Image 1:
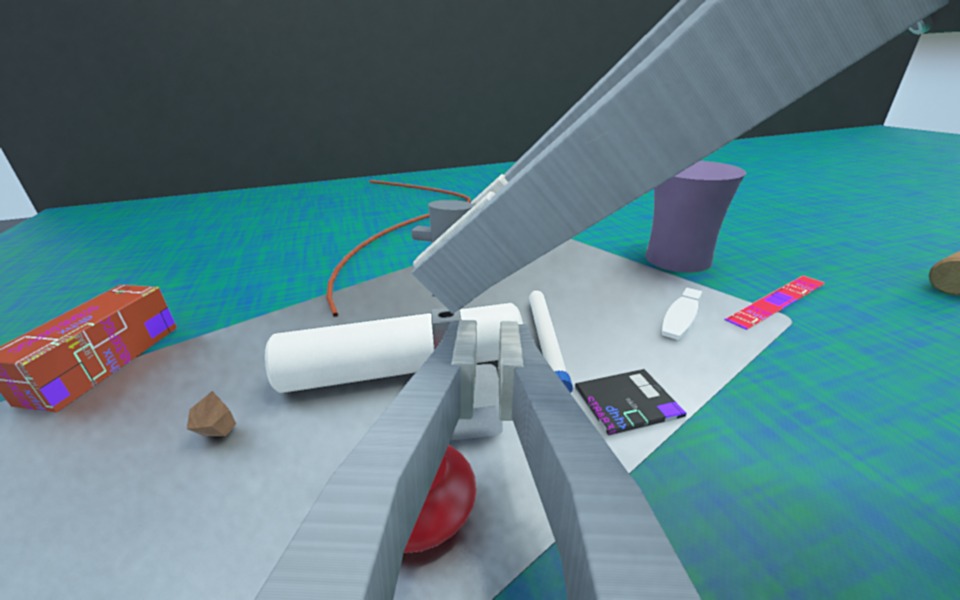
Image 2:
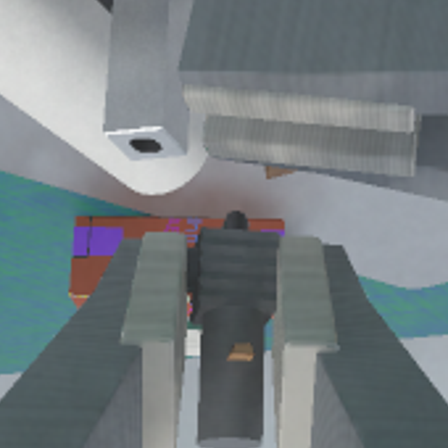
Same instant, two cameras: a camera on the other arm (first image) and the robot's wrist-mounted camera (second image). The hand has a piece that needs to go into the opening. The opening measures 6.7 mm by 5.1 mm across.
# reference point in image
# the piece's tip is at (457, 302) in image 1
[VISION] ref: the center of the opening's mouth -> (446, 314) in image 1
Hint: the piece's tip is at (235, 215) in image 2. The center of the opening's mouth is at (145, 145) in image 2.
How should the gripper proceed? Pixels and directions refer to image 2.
Turn the piece 26° counterclockwise, as seen from its tail end. Move the piece 16 mm left and 11 mm farther from the camera. Then guide it straight in.
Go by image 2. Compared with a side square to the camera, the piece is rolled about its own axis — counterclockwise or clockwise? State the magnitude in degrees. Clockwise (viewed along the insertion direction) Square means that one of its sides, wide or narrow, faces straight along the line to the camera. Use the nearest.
Hard to tell from this view: somewhere between 20° clockwise and 14° counterclockwise. A closer look or another angle would help.
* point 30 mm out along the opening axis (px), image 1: (440, 250)
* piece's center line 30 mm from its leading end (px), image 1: (452, 225)
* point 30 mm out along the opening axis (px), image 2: (136, 307)
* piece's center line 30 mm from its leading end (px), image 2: (230, 396)
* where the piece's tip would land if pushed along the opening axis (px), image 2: (238, 125)
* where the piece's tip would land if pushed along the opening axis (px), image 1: (459, 338)
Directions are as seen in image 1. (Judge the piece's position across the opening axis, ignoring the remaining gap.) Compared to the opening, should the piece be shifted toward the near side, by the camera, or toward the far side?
Toward the far side, 19 mm.
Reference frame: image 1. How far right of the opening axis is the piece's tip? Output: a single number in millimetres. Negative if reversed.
5
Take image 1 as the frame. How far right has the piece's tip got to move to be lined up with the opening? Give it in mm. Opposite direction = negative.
-5
